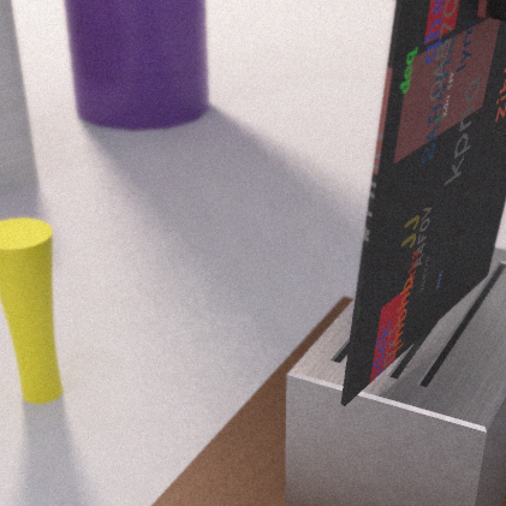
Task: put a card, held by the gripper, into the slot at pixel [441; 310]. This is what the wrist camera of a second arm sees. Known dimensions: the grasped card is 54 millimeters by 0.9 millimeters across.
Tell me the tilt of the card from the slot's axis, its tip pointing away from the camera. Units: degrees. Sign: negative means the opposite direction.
5

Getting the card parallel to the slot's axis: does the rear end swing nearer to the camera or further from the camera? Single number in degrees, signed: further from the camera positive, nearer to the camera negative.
5

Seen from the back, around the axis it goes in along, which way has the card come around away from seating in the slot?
Clockwise

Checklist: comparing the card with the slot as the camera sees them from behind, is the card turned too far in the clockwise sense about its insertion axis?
Yes

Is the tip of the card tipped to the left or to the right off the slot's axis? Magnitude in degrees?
left, 4°

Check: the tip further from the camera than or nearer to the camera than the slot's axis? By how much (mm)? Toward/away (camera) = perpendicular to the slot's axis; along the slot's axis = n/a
nearer, 15 mm

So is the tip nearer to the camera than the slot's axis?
yes
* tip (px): [421, 334]
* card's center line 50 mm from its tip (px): [471, 81]
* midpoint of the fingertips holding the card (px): [493, 9]
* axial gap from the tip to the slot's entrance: 3 mm
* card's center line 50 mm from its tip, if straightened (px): [449, 69]
